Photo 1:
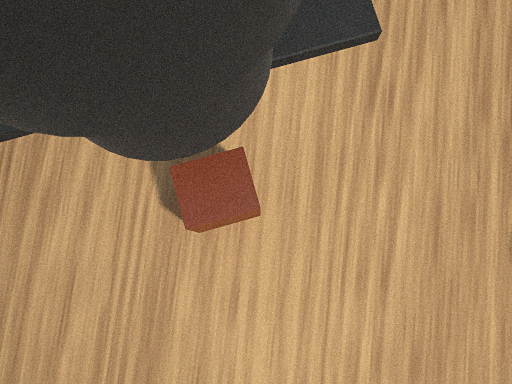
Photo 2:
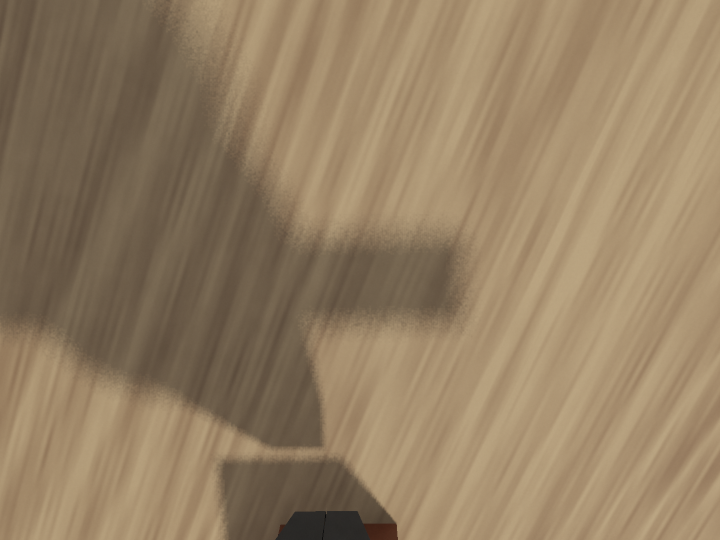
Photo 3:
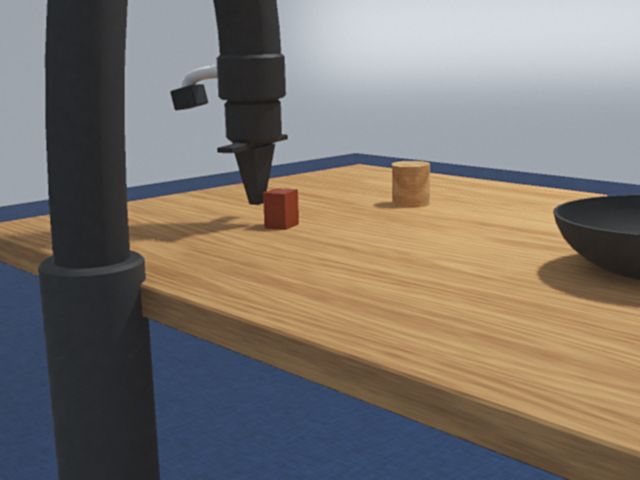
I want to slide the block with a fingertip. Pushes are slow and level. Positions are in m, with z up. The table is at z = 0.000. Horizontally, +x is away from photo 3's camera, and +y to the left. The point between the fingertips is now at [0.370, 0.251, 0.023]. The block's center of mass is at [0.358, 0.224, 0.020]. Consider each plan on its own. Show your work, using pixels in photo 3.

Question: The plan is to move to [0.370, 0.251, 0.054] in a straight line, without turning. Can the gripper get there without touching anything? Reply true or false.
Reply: Path of the gripper's tip: [256, 204] to [255, 176]
Height above the table: 0.023 m to 0.054 m
Nothing is in the way.
Answer: true

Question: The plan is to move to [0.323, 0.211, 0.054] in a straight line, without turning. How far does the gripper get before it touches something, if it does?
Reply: Path of the gripper's tip: [256, 204] to [291, 182]
Height above the table: 0.023 m to 0.054 m
After 0.012 m, a finger hits the block at [263, 192].
Answer: About 0.012 m
